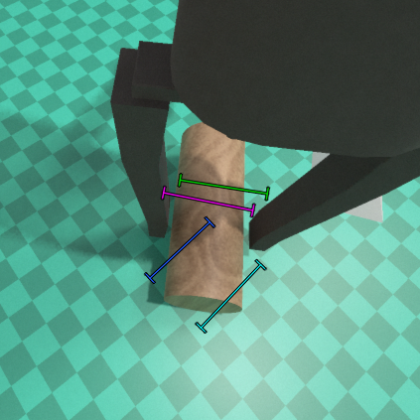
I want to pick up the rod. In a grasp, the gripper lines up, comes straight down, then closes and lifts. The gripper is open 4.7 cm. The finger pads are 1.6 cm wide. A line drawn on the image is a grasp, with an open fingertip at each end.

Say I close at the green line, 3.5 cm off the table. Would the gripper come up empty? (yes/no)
yes
